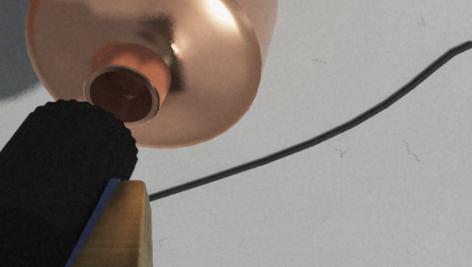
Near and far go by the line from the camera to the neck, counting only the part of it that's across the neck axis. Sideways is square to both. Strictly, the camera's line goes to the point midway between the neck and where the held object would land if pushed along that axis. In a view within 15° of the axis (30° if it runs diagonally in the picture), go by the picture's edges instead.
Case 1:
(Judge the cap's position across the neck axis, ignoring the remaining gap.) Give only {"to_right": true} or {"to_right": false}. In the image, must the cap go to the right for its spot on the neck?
{"to_right": true}
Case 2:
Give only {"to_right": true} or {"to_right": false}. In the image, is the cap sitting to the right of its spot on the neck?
{"to_right": false}
